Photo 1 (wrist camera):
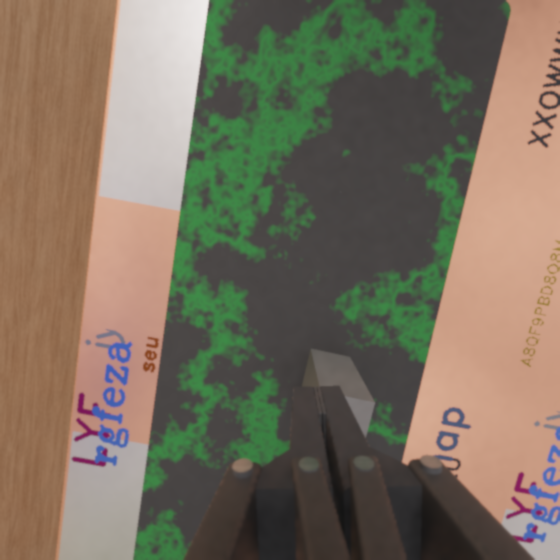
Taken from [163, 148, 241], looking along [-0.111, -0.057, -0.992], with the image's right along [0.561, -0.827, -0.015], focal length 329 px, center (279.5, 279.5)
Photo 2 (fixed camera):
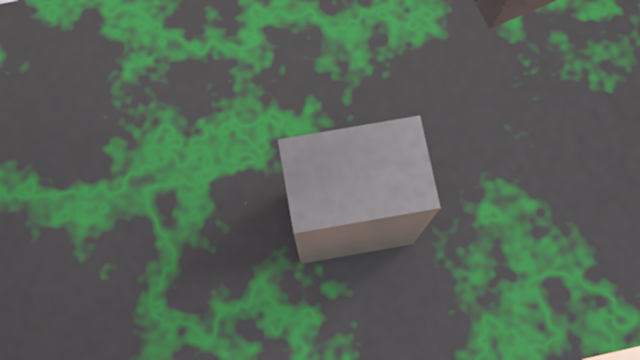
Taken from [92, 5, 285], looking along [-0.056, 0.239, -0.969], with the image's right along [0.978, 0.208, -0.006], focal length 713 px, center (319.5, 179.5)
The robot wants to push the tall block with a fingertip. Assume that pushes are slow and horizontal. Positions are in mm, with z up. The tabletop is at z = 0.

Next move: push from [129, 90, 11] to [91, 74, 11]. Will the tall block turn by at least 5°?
Yes.
